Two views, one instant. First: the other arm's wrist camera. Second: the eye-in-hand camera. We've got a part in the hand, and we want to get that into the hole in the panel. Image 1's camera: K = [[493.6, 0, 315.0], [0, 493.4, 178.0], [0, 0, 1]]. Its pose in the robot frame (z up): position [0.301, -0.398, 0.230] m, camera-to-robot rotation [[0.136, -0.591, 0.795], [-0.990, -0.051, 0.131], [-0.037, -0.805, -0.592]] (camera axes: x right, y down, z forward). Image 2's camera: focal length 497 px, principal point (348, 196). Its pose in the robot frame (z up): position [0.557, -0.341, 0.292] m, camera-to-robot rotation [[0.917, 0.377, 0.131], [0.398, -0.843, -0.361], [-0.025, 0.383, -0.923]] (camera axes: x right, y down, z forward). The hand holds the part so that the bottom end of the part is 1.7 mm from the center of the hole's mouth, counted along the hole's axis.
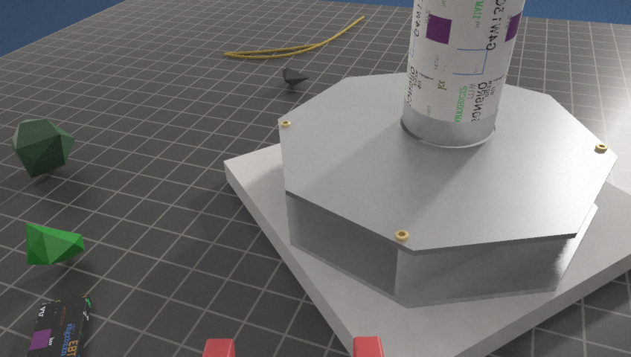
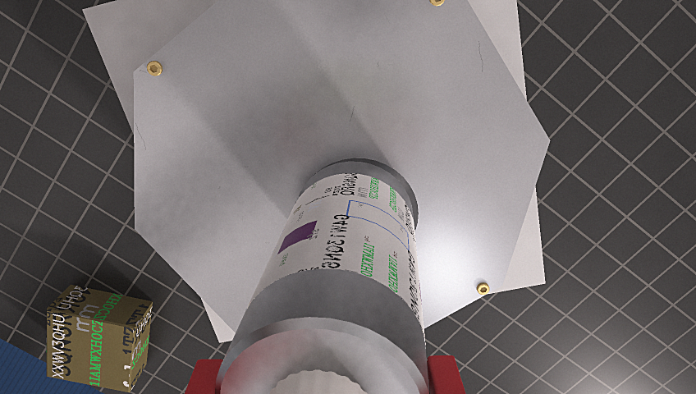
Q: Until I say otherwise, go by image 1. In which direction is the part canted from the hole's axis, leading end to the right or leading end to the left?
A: Left
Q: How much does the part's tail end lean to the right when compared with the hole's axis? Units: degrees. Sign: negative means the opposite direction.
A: 1.6
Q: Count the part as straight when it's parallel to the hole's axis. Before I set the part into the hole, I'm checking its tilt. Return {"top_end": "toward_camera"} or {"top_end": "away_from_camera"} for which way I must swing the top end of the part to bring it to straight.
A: {"top_end": "away_from_camera"}
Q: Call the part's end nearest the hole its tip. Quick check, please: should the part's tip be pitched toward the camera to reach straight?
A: Yes
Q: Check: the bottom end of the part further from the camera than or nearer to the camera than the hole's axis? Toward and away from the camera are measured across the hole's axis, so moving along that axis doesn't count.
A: Nearer
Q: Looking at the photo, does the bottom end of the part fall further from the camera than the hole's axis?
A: No
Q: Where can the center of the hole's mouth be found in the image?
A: (446, 123)
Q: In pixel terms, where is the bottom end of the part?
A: (447, 122)
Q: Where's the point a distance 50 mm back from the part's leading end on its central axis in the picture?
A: (459, 52)
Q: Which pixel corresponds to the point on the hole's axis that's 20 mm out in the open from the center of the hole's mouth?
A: (450, 96)
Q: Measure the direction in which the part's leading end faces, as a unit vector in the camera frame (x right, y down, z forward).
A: [0.02, 0.77, 0.64]
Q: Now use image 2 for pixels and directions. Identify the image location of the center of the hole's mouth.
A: (357, 216)
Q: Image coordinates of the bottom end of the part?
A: (354, 215)
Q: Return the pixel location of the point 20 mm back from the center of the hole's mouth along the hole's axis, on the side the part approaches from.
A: (357, 233)
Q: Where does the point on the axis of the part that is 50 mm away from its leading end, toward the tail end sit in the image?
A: (345, 265)
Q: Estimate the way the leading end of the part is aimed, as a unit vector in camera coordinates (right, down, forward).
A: [0.08, -0.38, 0.92]
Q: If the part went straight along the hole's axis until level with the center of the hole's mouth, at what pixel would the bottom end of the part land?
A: (354, 214)
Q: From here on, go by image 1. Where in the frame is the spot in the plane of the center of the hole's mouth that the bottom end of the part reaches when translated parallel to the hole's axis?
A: (446, 124)
